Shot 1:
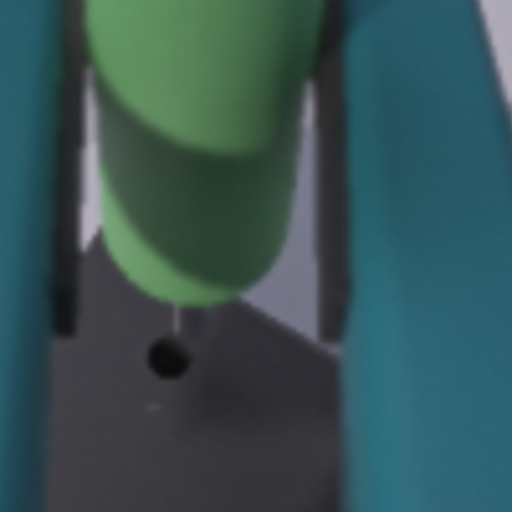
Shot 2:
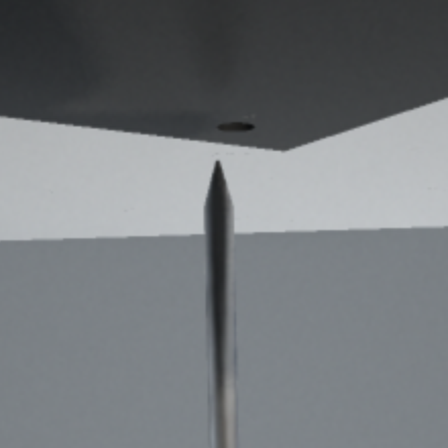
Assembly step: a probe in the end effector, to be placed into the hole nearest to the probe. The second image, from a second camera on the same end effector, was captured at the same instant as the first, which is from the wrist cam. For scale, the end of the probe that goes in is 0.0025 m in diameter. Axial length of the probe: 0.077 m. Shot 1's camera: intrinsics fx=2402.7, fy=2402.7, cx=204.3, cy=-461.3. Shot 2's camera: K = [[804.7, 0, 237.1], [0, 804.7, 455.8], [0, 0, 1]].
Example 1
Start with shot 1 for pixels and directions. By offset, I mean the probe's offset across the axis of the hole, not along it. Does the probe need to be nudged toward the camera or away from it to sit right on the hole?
Toward it
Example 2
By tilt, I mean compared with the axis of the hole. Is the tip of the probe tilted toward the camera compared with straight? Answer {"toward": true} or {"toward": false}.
{"toward": false}
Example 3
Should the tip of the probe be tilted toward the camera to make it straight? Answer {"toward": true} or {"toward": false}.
{"toward": true}
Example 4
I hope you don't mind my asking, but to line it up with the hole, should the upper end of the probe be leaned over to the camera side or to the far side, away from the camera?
Far side
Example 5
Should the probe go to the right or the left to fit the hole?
It should go to the left.
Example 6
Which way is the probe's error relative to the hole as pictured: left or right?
Right
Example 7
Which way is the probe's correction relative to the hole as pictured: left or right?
Left
